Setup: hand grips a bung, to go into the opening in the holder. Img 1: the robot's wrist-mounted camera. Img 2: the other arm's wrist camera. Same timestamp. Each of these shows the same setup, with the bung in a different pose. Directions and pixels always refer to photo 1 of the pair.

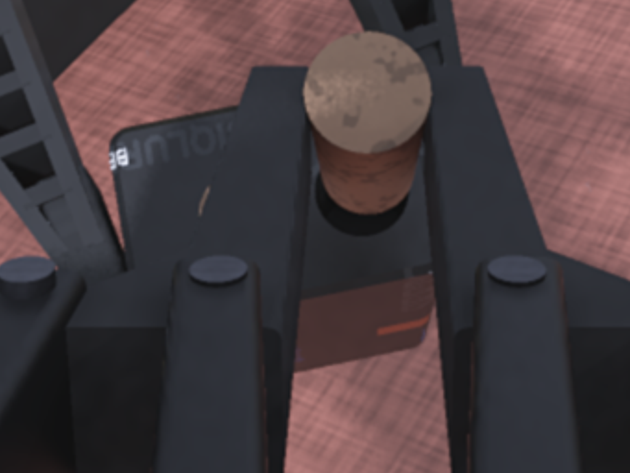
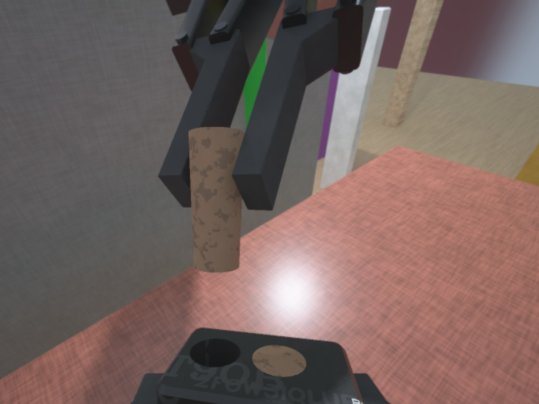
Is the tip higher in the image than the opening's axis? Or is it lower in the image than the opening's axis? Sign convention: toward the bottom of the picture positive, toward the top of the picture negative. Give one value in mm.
2.6
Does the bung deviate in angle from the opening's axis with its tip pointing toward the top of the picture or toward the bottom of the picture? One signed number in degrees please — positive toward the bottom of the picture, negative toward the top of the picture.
0
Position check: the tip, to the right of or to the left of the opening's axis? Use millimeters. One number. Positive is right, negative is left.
0.9
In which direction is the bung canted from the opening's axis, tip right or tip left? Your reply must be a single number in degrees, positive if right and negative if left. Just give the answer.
0

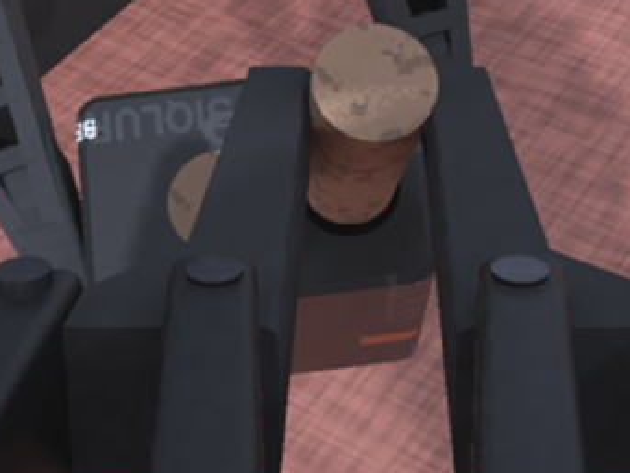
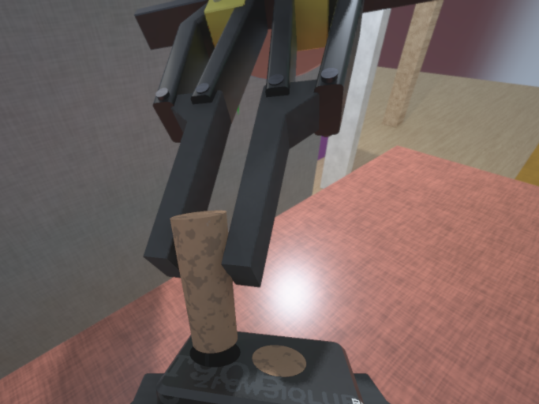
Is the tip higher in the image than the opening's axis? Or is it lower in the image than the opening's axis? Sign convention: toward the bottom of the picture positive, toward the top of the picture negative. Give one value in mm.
0.0
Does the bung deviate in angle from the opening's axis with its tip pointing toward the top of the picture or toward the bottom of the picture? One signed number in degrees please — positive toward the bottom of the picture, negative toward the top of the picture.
4
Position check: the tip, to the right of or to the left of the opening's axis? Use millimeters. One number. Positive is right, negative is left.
0.0
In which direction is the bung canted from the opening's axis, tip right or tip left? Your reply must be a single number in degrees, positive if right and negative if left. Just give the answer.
-6

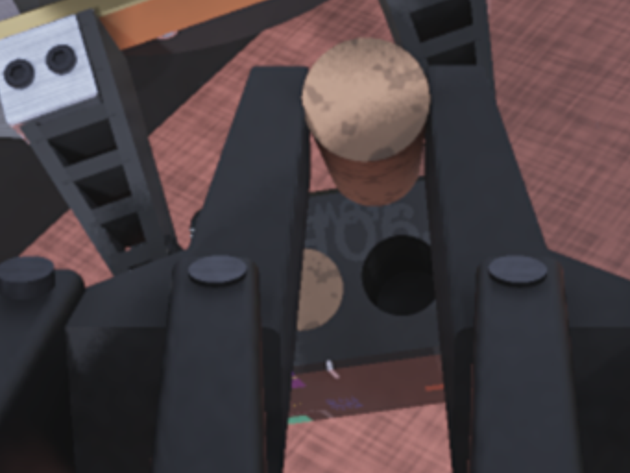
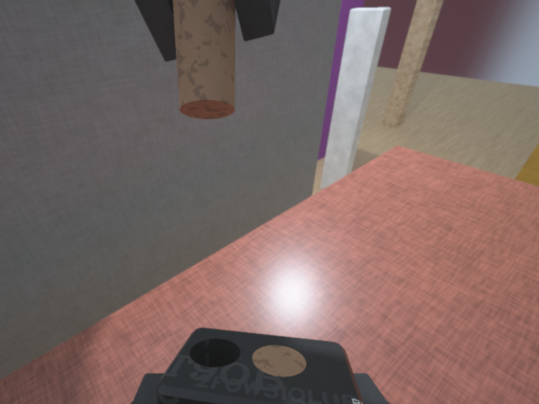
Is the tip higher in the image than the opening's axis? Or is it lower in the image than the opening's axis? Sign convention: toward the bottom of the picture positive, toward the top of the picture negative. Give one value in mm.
-4.3
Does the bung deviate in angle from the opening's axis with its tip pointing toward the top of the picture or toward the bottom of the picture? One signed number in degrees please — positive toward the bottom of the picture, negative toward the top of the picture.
-3
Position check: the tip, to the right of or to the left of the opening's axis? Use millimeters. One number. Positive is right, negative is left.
0.1
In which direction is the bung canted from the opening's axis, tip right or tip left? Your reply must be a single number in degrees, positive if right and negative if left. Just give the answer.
-3
